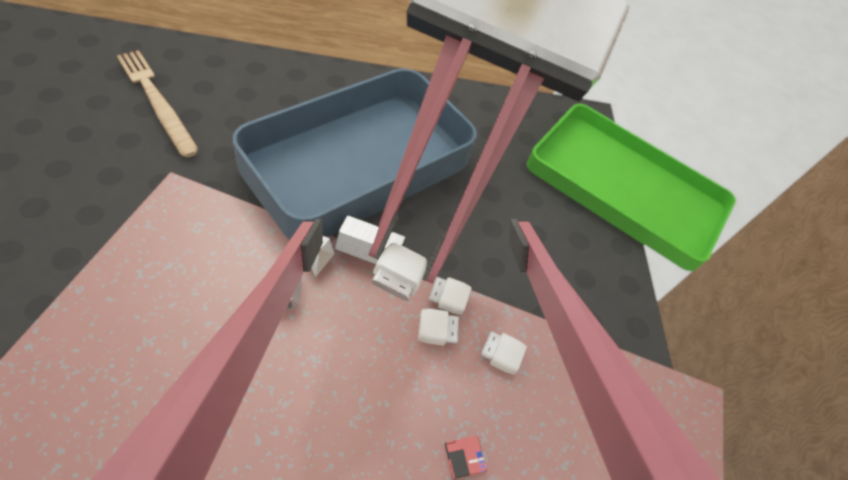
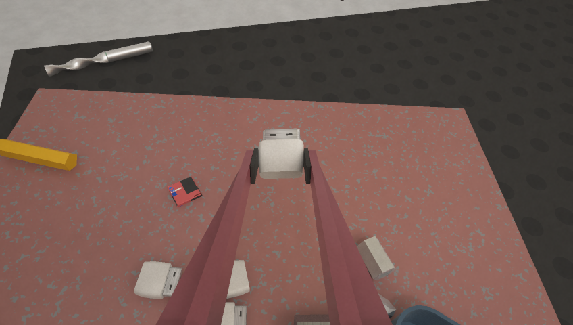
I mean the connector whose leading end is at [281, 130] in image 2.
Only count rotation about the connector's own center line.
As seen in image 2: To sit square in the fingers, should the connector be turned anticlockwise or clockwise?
Clockwise

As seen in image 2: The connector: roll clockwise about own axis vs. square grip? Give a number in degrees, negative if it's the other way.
-5

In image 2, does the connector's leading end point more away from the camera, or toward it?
Away
